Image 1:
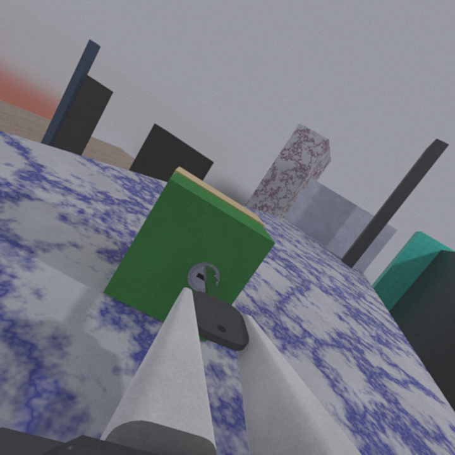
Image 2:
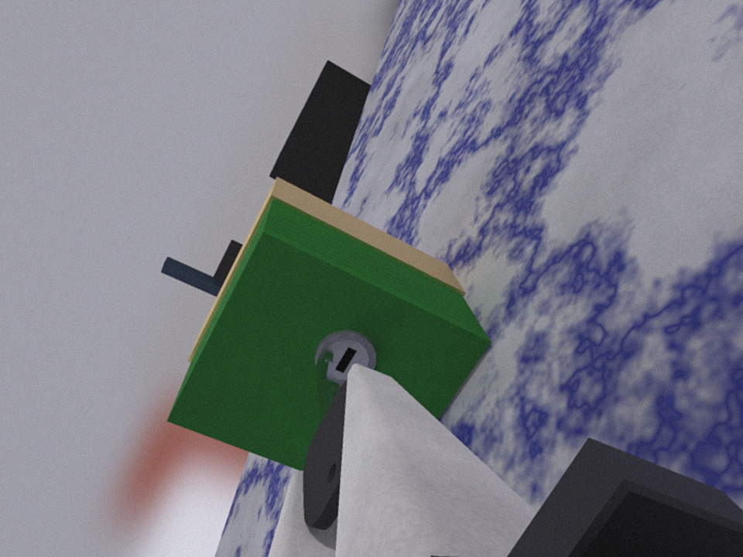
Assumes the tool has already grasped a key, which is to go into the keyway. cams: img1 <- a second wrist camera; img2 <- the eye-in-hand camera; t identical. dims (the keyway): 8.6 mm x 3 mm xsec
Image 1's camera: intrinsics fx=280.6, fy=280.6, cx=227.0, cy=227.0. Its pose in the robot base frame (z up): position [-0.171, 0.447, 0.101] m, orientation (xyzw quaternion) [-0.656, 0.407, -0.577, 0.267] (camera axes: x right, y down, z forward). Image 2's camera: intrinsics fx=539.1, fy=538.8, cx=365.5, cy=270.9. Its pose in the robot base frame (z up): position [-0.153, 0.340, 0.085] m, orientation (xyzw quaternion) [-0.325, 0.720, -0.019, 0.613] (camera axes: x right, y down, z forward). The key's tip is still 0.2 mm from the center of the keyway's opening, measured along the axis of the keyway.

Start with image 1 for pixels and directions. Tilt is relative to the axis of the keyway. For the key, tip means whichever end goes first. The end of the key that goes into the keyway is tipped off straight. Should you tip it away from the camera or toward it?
away
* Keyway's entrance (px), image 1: (203, 277)
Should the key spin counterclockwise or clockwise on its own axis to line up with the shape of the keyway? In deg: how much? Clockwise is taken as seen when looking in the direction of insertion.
2° clockwise
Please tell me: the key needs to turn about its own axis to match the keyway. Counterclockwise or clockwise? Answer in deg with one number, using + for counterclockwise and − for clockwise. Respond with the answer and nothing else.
-2
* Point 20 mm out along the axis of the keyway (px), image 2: (349, 399)
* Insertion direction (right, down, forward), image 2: [-0.09, -0.36, 0.93]
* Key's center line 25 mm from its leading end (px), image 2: (329, 397)
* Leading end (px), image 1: (209, 268)
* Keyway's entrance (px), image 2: (345, 360)
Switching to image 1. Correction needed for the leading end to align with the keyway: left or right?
Left
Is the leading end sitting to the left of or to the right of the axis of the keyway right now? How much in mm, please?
4 mm right
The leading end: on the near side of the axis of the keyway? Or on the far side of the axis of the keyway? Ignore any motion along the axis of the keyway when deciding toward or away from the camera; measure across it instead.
Near side
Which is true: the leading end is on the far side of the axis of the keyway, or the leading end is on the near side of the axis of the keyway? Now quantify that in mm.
6 mm to the near side
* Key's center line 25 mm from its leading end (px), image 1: (213, 291)
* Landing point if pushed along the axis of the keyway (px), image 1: (209, 267)
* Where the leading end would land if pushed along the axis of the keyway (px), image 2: (324, 351)
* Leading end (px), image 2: (324, 351)
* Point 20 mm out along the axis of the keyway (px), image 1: (203, 295)
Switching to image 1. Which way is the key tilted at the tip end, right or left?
Left
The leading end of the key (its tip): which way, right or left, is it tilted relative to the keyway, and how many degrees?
Left, 3°
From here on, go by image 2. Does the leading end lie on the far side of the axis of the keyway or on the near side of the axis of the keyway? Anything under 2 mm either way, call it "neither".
Near side
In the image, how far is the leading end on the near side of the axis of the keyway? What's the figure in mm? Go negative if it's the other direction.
4
